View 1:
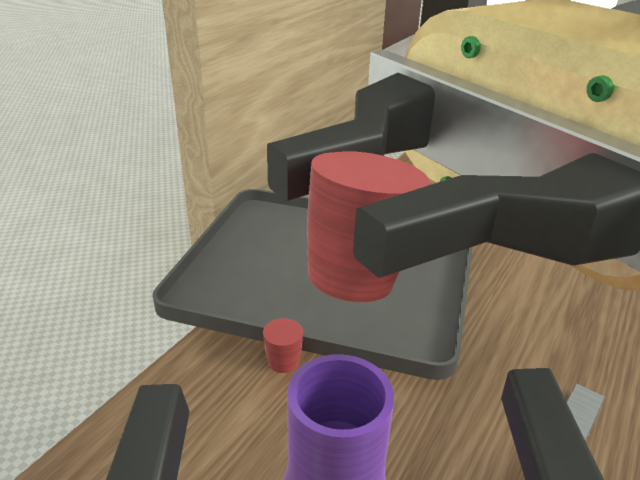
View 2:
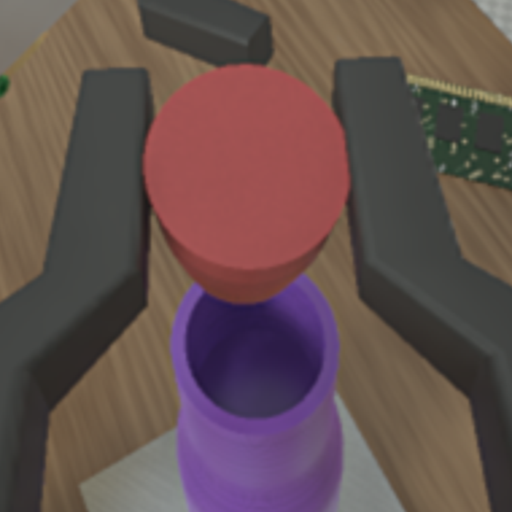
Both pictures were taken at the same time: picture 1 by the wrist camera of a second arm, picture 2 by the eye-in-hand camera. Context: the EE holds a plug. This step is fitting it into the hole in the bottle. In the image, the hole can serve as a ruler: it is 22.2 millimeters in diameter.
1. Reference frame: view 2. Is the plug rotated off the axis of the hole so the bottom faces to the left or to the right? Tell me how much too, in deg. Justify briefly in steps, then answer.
Bottom at (242, 229)
20 mm back along its center line: (246, 174)
If it were straight, that would be at (237, 147)
The difference has a component of 7.2 px to the right
At about 8.58 px/mm, that's 7.2 / 8.58 = 0.8 mm
Its top leans asin(0.8 / 20) = 2° that way, so its bottom points to the left
So: left, 2°
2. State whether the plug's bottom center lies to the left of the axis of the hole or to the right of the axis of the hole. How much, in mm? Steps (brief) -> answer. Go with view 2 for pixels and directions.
Bottom at (242, 229), hole at (254, 339)
Gap along the axis ≈ 35.8 mm
Pushed straight in, it lands at (248, 339)
Its miss has a component of 5.7 px to the left
Scale that way ≈ 6.34 px/mm
Offset = 5.7 / 6.34 = 0.9 mm
So: left, 0.9 mm
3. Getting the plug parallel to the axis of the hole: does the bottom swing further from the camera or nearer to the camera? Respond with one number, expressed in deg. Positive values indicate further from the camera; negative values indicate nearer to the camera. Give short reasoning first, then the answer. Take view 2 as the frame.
Bottom at (242, 229)
20 mm back along its center line: (246, 174)
If it were straight, that would be at (237, 147)
The difference has a component of 25.6 px nearer to the camera
At about 7.85 px/mm, that's 25.6 / 7.85 = 3.3 mm
Its top leans asin(3.3 / 20) = 9° that way, so its bottom points further from the camera
So: -9
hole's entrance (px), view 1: (340, 392)
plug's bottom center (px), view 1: (350, 279)
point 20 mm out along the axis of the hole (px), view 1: (344, 332)
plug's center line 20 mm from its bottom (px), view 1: (366, 191)
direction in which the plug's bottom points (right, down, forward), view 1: [-0.14, 0.89, 0.43]
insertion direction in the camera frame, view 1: [-0.02, 0.84, 0.55]
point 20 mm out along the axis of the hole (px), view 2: (251, 283)
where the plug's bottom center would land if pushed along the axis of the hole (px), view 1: (342, 395)
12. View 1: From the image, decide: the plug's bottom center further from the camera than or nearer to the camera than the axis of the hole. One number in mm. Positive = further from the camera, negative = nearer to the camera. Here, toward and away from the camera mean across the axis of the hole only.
-0.8
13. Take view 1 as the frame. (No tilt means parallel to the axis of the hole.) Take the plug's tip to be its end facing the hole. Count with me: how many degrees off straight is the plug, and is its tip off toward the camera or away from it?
8 degrees, toward the camera.
